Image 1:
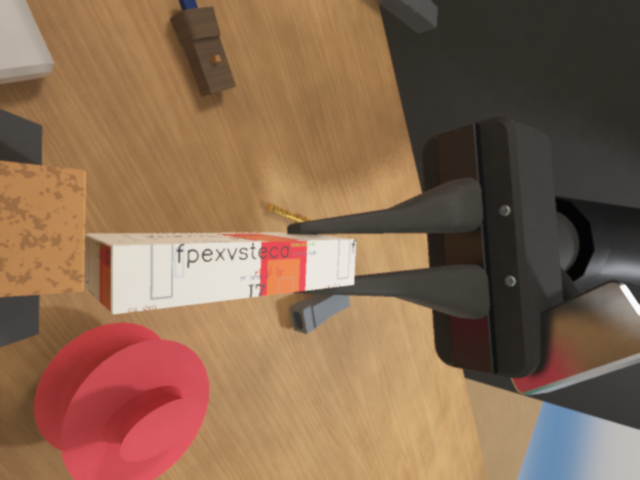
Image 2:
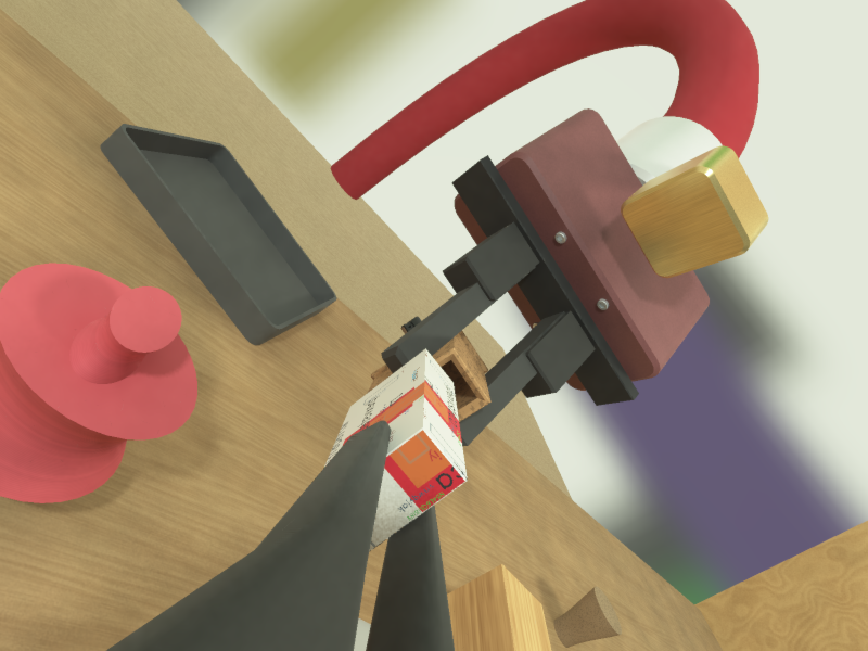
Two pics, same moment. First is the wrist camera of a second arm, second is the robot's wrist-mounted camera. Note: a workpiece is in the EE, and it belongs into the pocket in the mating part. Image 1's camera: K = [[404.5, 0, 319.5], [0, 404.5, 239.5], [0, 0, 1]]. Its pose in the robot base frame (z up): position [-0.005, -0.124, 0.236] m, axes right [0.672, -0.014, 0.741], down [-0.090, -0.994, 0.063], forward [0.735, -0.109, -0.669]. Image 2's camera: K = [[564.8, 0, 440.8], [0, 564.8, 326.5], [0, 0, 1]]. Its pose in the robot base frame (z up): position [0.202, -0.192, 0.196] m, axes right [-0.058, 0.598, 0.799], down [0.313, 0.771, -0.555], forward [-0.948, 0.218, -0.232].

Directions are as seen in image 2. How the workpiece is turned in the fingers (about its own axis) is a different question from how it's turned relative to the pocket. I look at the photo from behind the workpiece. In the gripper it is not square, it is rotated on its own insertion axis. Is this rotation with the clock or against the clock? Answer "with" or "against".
against
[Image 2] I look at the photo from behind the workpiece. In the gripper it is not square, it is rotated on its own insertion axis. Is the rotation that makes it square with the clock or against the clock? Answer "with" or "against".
with
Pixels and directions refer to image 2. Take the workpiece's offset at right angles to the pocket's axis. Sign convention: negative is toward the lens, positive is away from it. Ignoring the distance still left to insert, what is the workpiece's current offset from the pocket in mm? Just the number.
-4.7
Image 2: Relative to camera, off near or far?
Near
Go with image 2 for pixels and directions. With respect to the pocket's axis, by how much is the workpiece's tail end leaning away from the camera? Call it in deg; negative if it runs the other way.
0
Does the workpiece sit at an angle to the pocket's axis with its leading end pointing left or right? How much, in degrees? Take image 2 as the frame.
Left, 2 deg
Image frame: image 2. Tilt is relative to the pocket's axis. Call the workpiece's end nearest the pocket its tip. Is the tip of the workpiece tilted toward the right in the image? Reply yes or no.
no
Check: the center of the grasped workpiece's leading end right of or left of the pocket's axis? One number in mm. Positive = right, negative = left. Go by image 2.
-8.4
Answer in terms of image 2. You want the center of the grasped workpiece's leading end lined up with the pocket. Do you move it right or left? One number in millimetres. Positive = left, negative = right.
-8.4
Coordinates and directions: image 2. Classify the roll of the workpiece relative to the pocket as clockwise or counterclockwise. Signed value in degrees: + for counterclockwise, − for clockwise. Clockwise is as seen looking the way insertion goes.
+4
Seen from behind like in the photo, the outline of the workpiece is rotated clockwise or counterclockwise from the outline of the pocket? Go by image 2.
counterclockwise
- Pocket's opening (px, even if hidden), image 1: [66, 230]
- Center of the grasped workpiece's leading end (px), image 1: [95, 269]
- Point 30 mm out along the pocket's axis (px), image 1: [192, 233]
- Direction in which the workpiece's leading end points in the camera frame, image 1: [-0.77, 0.02, -0.64]
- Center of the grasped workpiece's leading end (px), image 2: [401, 394]
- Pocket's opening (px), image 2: [424, 406]
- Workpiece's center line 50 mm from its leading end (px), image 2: [392, 454]
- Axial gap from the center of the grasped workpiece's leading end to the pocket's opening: 6.7 mm
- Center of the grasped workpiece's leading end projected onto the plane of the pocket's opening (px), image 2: [403, 388]
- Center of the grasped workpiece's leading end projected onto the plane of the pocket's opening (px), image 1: [63, 270]
